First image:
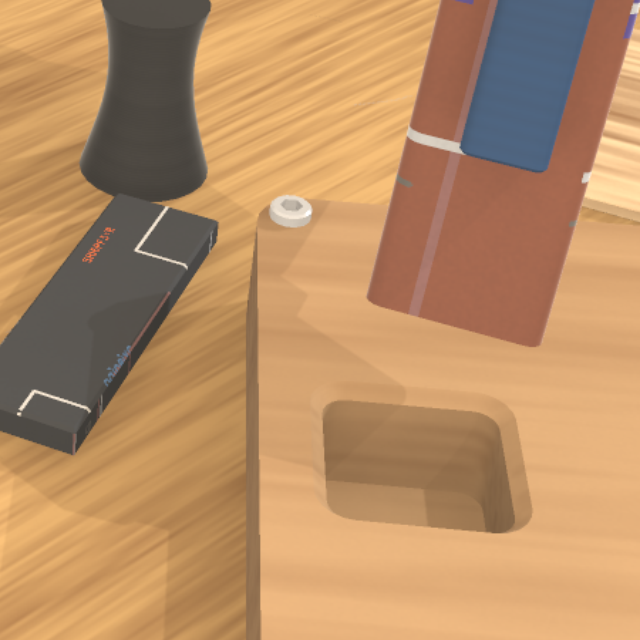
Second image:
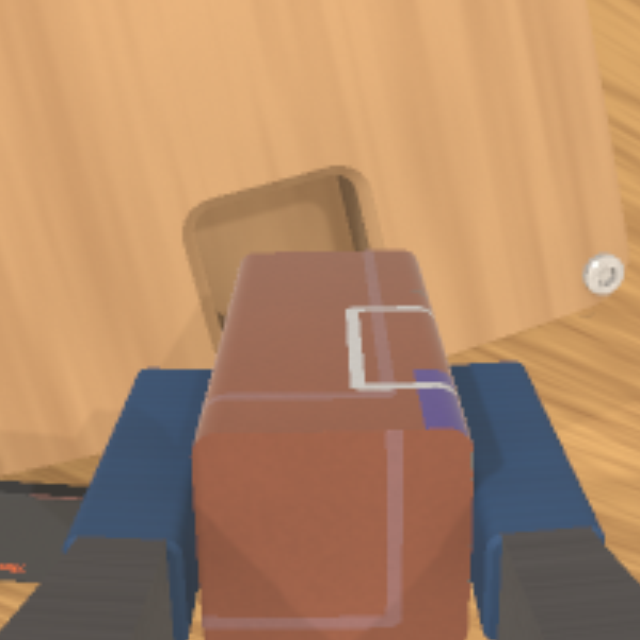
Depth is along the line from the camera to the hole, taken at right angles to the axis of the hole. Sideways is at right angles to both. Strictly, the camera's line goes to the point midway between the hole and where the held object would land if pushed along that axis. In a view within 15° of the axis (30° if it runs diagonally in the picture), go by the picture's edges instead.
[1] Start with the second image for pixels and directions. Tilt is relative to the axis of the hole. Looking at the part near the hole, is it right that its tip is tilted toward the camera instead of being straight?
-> No
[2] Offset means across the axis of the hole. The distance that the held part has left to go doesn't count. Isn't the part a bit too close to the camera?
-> Yes
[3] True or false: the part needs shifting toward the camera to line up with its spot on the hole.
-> False
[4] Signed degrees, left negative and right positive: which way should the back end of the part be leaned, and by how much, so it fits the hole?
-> +9°
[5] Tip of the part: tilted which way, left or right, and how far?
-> 9° to the right
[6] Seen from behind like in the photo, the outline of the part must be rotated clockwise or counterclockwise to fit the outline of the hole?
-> counterclockwise
